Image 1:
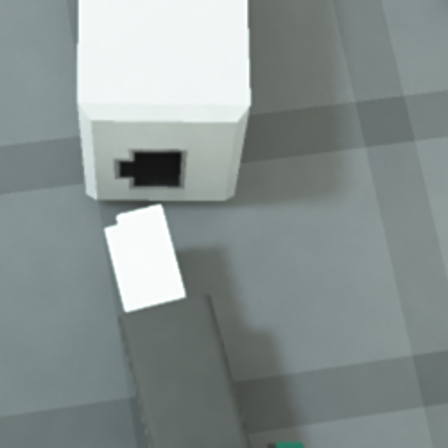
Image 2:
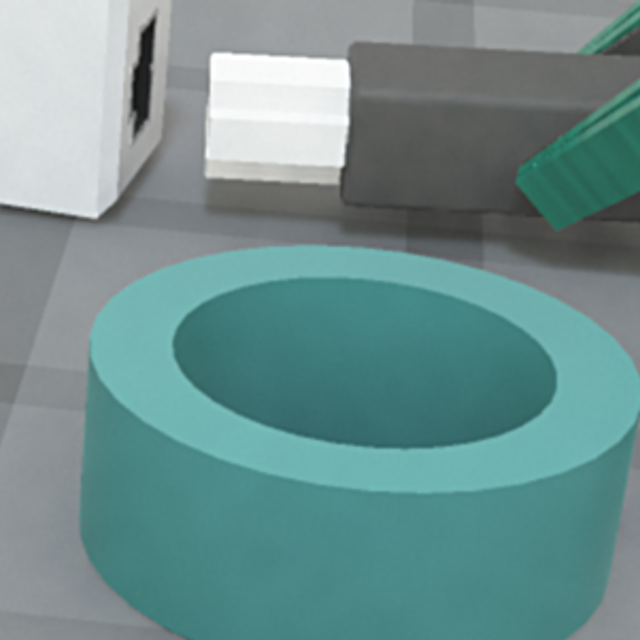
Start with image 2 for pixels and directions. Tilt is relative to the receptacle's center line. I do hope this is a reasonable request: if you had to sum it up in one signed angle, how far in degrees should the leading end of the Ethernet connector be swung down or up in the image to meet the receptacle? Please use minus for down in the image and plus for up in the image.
+5°
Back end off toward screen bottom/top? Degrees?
Toward screen top, 5°
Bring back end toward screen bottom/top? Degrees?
Toward screen bottom, 5°
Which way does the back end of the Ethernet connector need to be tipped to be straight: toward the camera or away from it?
The back end needs to be tipped toward the camera.
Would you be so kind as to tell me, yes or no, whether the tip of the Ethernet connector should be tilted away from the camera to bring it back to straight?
Yes
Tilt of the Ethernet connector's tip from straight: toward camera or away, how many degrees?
Toward, 12°
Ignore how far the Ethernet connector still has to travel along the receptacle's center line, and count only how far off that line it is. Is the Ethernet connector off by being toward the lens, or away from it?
Toward the lens, 1.2 mm.
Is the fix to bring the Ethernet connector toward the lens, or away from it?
Away from the lens, 1.2 mm.
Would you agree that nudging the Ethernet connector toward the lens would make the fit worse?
Yes
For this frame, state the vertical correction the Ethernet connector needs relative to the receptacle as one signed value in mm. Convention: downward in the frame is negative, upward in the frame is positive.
+3.1 mm
